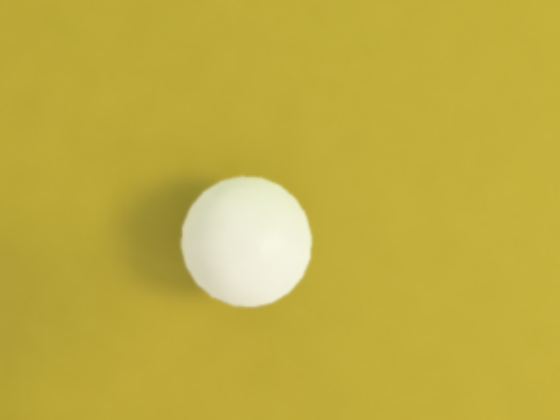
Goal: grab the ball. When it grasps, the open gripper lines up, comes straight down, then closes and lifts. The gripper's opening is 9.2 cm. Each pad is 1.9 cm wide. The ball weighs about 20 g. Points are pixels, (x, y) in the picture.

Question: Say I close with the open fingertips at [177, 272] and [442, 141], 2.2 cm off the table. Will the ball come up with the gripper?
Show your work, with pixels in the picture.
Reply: Way in: clear.
The fingers overlap it by 1.8 cm from their tips.
Width at the pads: 3.8 cm
Once gripped, the pads press on it about 10° from head-on.
Weight: about 20 g
Center of mass: [245, 240], 0.1 cm horizontally from the middle of where it's gripped
The pads can hold that.
Answer: Yes.
